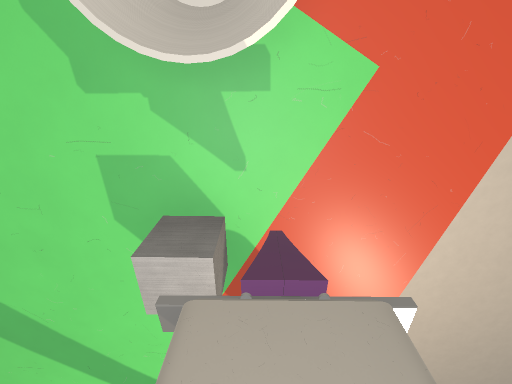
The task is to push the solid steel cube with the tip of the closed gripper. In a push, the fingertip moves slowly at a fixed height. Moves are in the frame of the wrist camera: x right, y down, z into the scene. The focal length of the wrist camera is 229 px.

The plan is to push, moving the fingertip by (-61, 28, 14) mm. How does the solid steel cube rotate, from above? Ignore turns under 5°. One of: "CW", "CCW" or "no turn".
no turn

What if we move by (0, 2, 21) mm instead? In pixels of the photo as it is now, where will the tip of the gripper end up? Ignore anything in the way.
(273, 234)

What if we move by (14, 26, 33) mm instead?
(288, 258)
